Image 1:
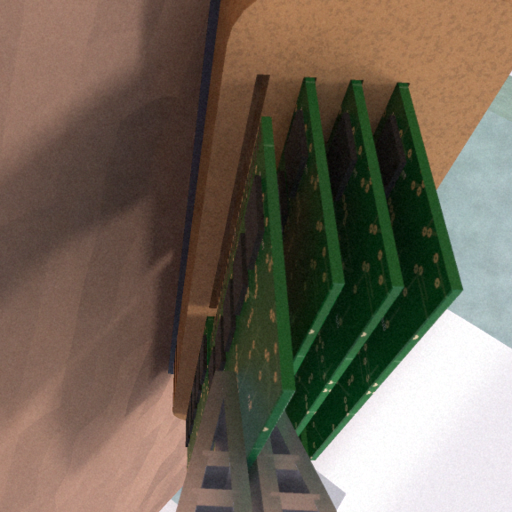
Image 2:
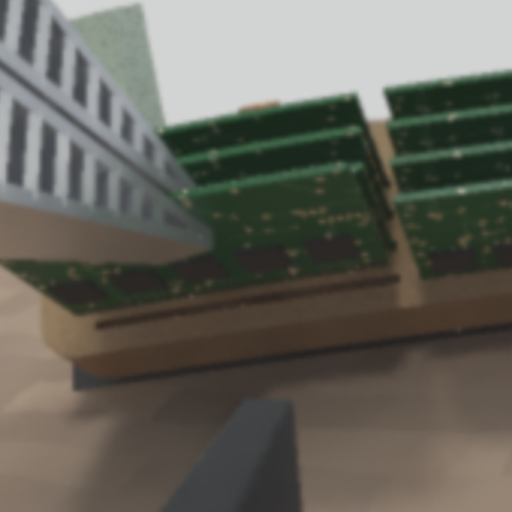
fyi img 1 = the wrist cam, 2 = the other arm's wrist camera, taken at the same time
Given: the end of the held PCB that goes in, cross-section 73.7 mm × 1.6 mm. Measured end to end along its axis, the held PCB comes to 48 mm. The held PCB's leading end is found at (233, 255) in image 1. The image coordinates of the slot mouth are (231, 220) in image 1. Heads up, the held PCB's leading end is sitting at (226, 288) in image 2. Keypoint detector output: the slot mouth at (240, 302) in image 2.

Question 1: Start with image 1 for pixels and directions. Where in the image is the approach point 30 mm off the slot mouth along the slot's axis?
(235, 337)

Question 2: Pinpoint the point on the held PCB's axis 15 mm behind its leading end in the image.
(235, 315)

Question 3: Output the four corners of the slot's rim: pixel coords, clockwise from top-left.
(255, 78), (269, 79), (217, 306), (209, 306)

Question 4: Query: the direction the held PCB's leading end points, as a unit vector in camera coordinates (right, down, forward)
[0.04, -0.86, 0.51]

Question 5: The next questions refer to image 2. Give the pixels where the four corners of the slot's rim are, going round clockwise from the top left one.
(97, 321), (395, 274), (396, 283), (97, 330)

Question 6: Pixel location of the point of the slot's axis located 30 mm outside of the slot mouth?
(197, 256)

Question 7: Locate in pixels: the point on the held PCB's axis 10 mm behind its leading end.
(212, 273)

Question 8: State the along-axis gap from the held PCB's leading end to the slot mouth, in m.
0.010 m

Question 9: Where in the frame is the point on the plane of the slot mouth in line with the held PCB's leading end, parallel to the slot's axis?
(240, 302)

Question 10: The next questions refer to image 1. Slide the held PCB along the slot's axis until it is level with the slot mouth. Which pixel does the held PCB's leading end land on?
(231, 219)

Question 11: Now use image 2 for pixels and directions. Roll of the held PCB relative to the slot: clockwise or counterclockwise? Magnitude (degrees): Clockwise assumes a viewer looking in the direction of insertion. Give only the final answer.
0.0°
